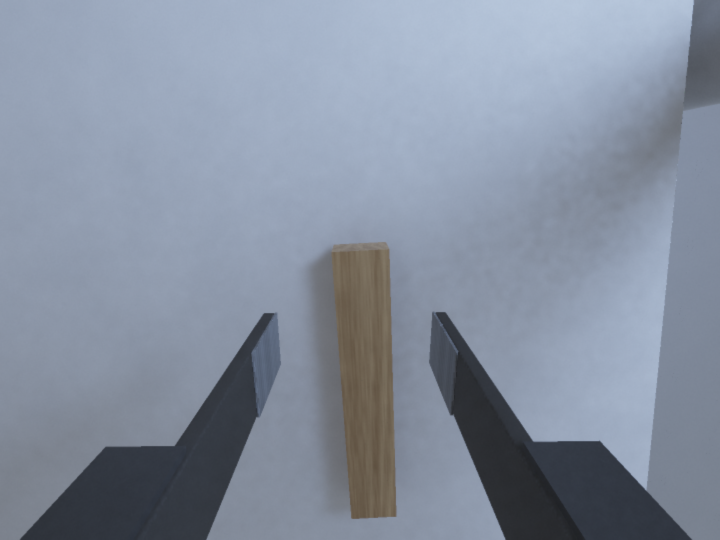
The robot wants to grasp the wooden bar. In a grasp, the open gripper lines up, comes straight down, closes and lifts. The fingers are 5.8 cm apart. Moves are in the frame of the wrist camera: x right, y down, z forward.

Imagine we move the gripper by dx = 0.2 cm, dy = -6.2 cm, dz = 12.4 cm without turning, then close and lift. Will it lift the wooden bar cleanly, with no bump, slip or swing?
No

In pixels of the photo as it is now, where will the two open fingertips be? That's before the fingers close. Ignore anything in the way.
[322, 222] and [398, 222]

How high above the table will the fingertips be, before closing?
0.8 cm
